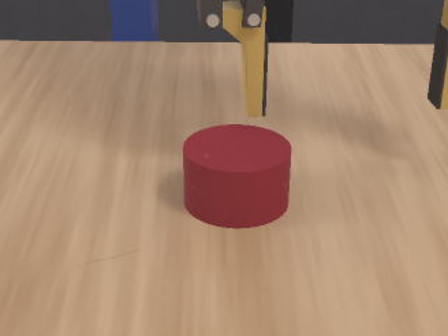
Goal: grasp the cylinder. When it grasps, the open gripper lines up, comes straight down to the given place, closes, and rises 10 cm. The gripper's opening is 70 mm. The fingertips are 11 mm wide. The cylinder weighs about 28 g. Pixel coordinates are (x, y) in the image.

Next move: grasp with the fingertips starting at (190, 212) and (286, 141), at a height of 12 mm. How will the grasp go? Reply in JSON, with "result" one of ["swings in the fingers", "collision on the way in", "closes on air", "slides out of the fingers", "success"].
{"result": "success"}
